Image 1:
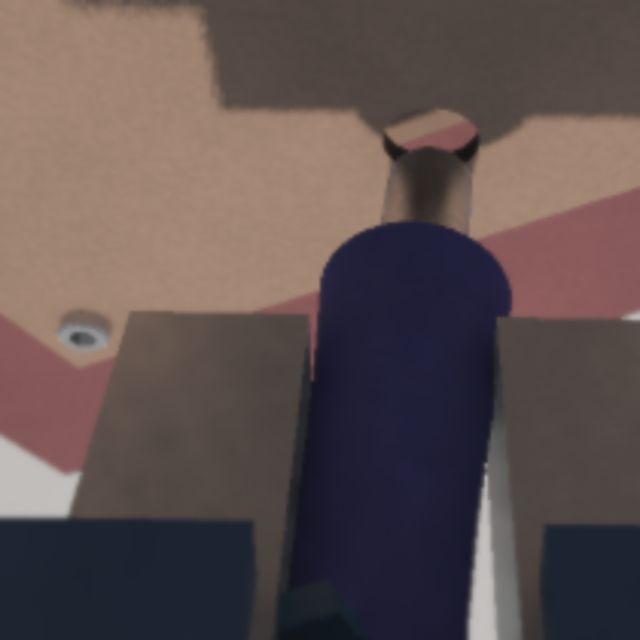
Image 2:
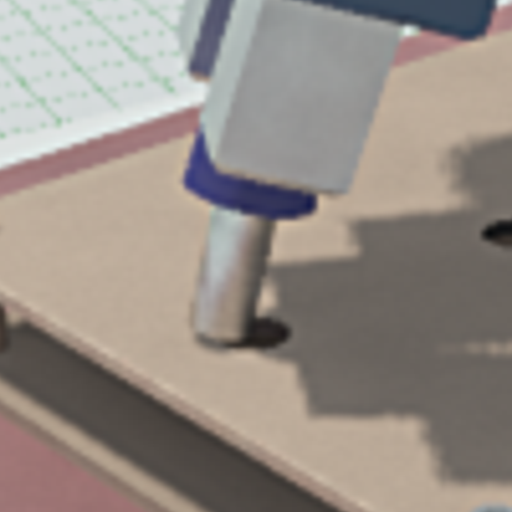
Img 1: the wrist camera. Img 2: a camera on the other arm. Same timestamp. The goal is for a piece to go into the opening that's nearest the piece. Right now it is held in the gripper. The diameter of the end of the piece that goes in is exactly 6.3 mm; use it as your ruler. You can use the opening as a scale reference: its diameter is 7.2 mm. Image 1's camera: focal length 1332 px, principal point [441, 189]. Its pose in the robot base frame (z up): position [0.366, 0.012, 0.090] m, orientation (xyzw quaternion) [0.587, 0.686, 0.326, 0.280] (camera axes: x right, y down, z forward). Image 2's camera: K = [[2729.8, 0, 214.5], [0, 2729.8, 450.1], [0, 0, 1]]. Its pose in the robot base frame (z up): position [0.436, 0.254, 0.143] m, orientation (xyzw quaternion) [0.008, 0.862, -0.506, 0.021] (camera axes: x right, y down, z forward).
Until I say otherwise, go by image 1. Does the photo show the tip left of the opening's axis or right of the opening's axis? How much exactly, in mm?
0.0 mm

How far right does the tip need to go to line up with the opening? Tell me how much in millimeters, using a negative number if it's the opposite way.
0.0

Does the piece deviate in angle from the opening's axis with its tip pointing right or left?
Right

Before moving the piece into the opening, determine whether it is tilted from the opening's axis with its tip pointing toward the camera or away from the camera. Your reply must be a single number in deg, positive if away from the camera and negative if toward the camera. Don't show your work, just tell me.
15

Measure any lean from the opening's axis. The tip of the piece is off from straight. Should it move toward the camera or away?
toward

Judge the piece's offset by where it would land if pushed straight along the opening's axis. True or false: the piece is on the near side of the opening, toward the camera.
False
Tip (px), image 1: [430, 180]
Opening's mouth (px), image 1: [430, 141]
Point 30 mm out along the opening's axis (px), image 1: [427, 526]
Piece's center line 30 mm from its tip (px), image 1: [391, 488]
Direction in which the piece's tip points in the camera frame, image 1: [0.07, -0.58, 0.81]
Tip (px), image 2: [219, 328]
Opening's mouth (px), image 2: [253, 333]
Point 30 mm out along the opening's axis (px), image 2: [241, 34]
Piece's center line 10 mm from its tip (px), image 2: [241, 229]
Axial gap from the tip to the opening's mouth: 1.0 mm
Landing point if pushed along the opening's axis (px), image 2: [219, 337]
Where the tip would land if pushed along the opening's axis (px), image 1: [430, 170]

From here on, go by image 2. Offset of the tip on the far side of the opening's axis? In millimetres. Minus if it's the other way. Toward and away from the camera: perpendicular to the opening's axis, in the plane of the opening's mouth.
-0.4
